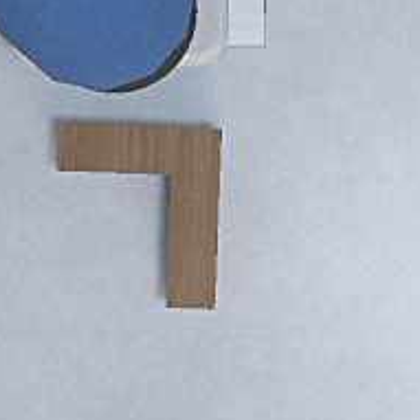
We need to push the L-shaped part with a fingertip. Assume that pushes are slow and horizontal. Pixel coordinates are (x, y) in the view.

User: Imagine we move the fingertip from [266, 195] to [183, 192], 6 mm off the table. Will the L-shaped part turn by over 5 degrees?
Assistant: No.

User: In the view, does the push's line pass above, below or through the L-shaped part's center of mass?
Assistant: Through it

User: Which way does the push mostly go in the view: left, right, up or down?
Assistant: left
